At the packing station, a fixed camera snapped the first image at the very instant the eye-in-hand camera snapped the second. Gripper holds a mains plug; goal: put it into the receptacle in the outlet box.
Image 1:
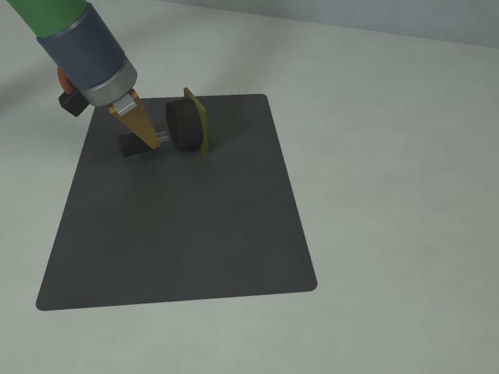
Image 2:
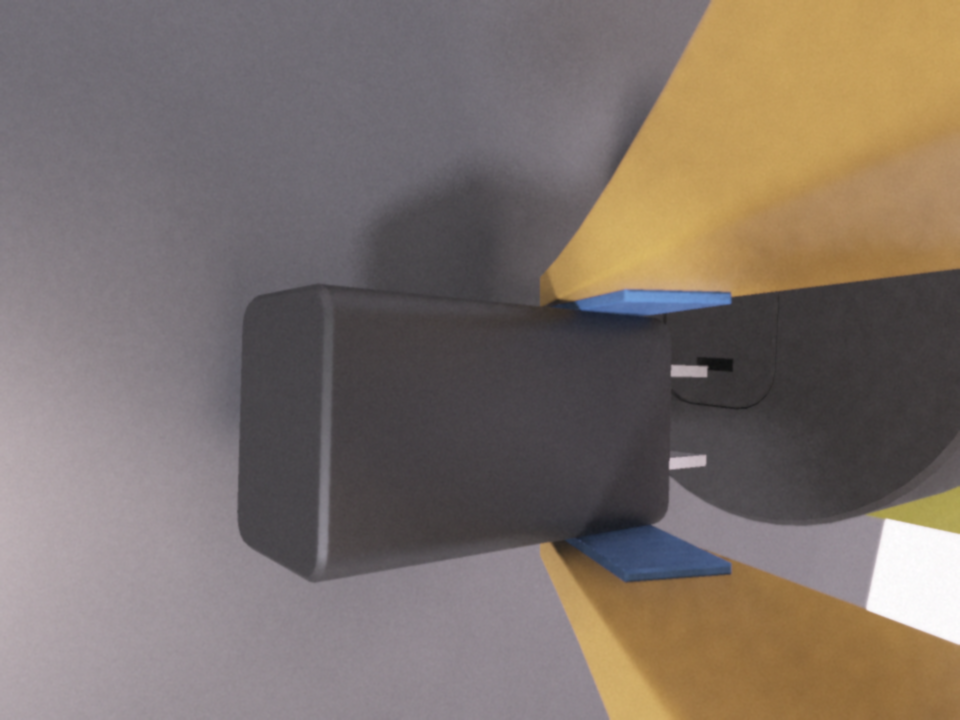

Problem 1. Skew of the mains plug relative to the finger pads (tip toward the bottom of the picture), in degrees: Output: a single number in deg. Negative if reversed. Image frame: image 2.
2

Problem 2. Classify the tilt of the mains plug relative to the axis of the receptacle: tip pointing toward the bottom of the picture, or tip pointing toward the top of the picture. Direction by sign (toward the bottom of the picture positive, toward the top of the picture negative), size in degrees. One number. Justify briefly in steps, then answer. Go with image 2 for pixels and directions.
Tip at (689, 414)
50 mm back along its center line: (397, 423)
If it were straight, that would be at (396, 436)
The difference has a component of 13.1 px toward the top of the picture
At about 9.57 px/mm, that's 13.1 / 9.57 = 1.4 mm
Its rear end leans asin(1.4 / 50) = 2° that way, so its tip points toward the bottom of the picture
Answer: 2

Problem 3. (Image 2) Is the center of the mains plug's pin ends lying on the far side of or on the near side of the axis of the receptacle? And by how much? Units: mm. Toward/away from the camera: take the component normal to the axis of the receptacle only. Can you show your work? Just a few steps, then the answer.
Image 2: tip at (689, 414), receptacle at (716, 325)
Image 1: tip at (167, 135), receptacle at (174, 132)
Let g be the gap along the axis, d the offset away from image 2's camera, and s the offset downward in image 2
s ≈ 13.8 mm
In image 2 it looks 2.8 mm out along the axis: 0.56 g + 0.82 d - 0.08 s = 2.8
In image 1 it looks 9.9 mm out along the axis: 0.97 g + 0.12 d - 0.21 s = 9.9
Solving: g = 13.8 mm, d = -4.6 mm
Answer: 4.6 mm to the near side

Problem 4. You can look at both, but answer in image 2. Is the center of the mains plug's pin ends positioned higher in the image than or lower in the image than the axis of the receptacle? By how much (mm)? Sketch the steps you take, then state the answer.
Tip at (689, 414), receptacle at (716, 325)
Gap along the axis ≈ 13.7 mm
Pushed straight in, it lands at (742, 410)
Its miss has a component of 85.4 px toward the bottom of the picture
Scale that way ≈ 6.18 px/mm
Offset = 85.4 / 6.18 = 13.8 mm
Answer: 13.8 mm lower

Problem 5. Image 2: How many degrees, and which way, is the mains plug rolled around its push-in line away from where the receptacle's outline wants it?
3° counterclockwise.
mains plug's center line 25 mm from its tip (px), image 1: (149, 140)
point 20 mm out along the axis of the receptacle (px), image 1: (160, 135)
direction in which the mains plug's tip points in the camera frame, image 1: [0.91, -0.25, 0.33]
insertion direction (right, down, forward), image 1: [0.90, -0.27, 0.35]
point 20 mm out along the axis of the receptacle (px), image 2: (635, 321)
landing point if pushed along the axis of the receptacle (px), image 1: (177, 133)
